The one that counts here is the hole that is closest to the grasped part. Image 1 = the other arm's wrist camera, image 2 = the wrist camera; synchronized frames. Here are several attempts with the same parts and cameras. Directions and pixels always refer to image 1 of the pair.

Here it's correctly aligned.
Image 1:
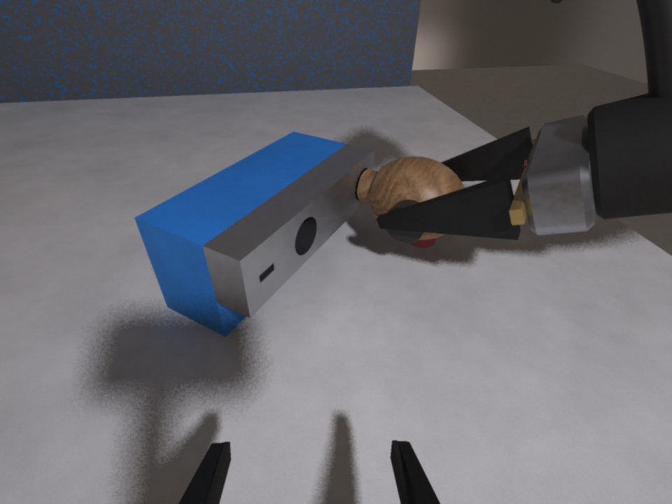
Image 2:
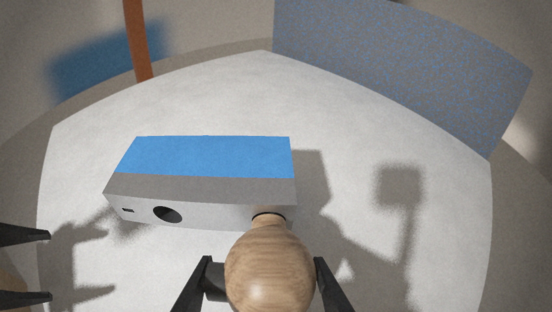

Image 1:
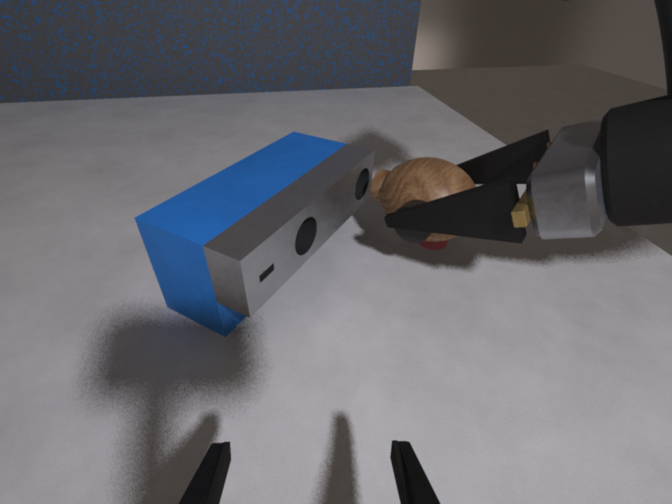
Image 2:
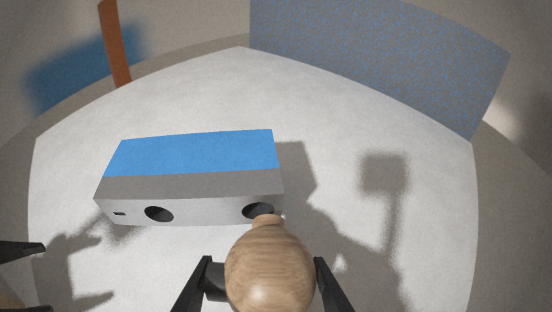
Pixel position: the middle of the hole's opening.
[362, 184]

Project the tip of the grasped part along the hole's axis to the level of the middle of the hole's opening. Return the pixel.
[366, 181]

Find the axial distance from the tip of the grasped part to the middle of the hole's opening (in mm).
9.6 mm

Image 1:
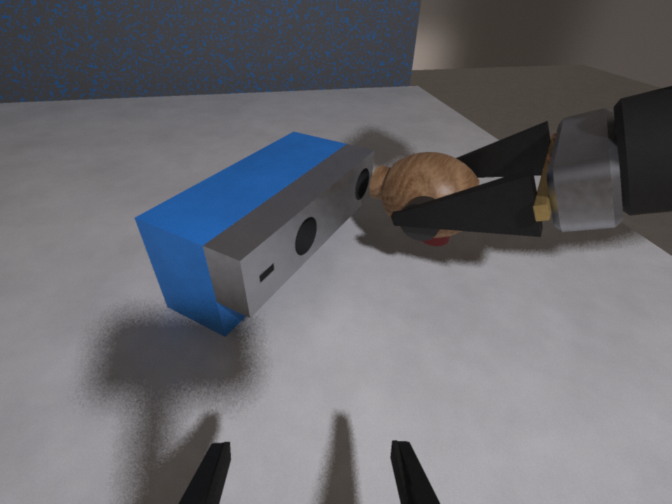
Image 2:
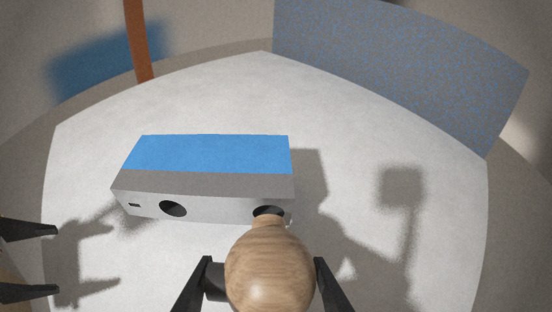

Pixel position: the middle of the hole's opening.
[362, 184]

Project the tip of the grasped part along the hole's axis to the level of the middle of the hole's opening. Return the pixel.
[362, 177]

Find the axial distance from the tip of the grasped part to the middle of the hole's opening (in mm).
10.5 mm

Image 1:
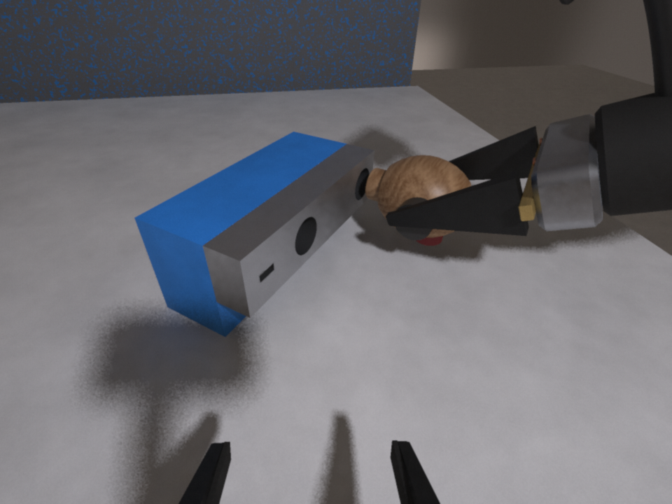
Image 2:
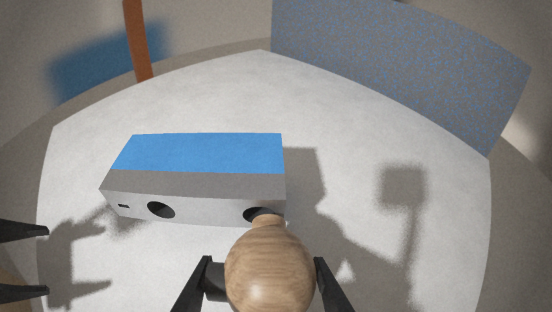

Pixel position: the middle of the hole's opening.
[362, 184]

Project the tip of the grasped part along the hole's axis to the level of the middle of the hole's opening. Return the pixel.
[366, 181]

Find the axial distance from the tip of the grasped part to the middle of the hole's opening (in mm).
4.8 mm

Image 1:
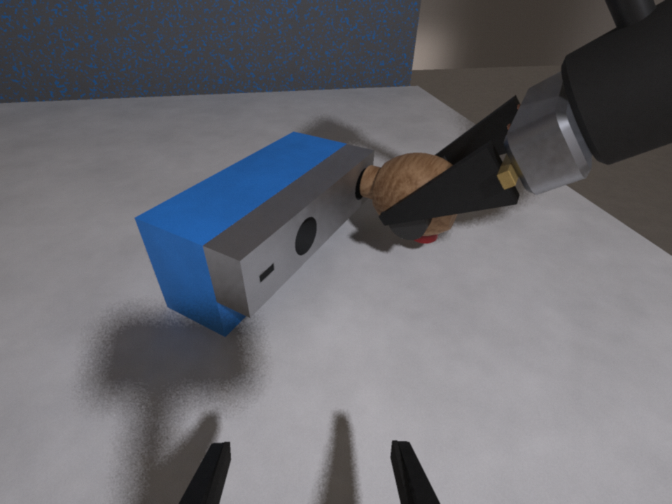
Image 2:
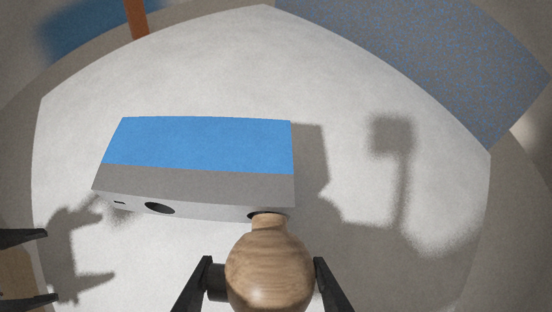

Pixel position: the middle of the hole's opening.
[362, 184]

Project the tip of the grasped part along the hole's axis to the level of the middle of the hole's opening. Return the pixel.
[364, 180]

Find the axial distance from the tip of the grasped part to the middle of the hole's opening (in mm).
1.7 mm
